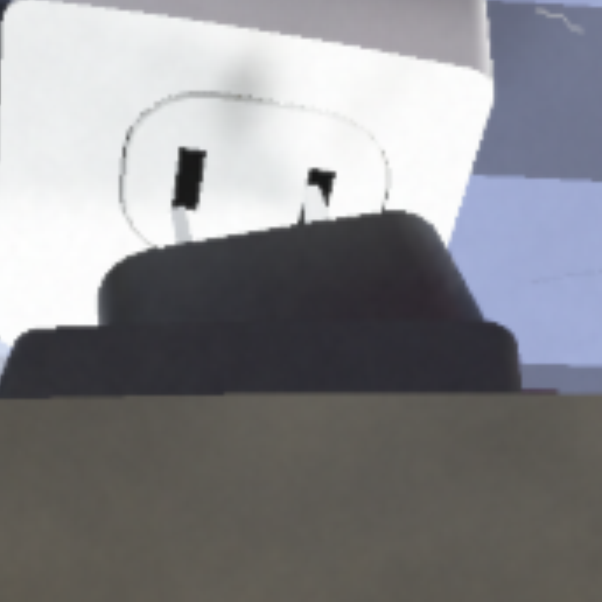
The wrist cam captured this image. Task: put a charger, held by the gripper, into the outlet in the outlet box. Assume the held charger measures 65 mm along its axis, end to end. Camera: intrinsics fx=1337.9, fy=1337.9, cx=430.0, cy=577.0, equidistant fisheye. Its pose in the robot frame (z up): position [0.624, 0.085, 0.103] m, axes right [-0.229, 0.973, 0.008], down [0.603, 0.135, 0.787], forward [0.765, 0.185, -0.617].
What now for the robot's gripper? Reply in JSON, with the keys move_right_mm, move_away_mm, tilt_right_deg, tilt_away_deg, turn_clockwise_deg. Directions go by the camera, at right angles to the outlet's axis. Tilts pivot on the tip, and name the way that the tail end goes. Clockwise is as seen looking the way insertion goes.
{"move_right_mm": 0.1, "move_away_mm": -1.0, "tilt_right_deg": -12, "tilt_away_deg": 10, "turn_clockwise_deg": 13}
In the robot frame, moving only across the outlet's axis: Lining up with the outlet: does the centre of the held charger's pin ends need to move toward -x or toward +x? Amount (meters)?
0.0010 m -x
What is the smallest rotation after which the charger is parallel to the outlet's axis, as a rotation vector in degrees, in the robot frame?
[12, 10, 0]
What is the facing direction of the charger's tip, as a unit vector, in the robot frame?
[0.18, -0.21, -0.96]
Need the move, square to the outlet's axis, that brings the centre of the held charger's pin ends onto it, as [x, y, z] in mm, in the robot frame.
[-1.0, 0.1, 0.0]
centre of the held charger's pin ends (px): [246, 223]
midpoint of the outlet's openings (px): [252, 189]
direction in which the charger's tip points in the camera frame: [-0.25, -0.68, 0.69]
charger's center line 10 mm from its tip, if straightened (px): [236, 288]
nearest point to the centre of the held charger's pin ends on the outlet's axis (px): [248, 214]
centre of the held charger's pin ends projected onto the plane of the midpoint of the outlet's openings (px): [250, 197]
